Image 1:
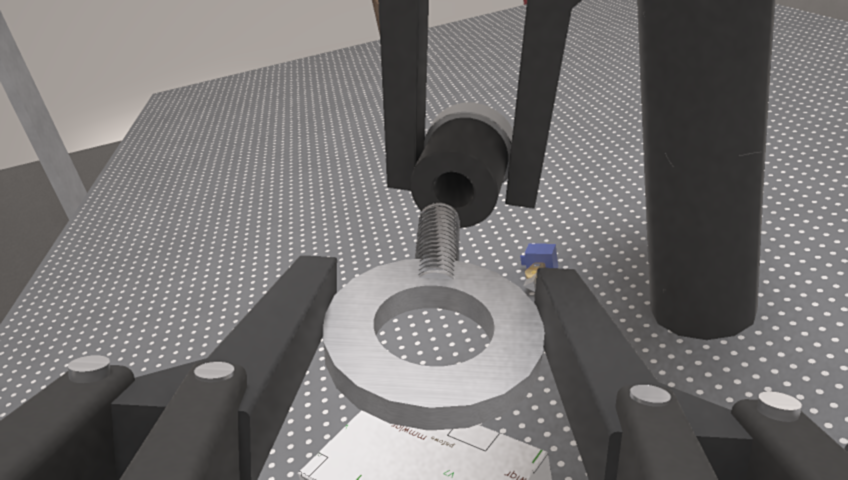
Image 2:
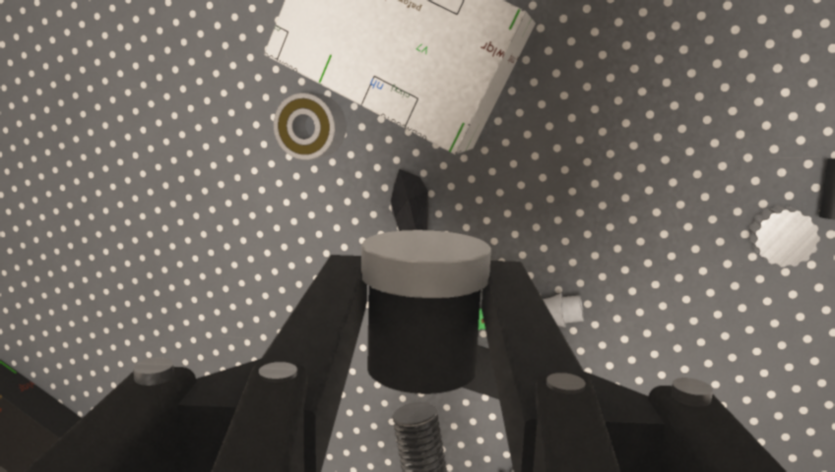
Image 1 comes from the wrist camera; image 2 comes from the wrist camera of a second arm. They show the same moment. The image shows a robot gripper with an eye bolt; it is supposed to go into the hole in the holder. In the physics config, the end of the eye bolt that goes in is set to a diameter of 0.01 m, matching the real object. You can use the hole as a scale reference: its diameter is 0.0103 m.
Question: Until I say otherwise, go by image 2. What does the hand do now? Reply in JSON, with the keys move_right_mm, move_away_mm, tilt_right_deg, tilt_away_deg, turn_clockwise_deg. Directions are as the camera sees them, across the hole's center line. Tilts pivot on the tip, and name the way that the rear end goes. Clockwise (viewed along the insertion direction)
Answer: {"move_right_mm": 1.2, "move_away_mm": -2.1, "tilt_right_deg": -11, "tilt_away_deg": 0, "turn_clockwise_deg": 0}
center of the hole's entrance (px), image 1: x=453, y=191
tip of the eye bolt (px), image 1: x=439, y=219
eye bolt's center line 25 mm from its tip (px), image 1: x=435, y=284
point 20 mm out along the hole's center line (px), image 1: x=436, y=233
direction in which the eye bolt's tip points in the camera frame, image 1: [0.04, -0.57, 0.82]
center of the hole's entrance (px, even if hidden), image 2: x=421, y=370
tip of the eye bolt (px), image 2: x=414, y=412
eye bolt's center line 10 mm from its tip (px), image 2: x=421, y=453
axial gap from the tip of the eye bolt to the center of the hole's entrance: 10.7 mm
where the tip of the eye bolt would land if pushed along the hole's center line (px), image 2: x=416, y=365
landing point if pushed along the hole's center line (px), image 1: x=448, y=197

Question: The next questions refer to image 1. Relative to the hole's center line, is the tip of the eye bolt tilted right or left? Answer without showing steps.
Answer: left

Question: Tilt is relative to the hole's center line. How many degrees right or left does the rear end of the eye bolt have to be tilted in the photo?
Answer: 10° left.
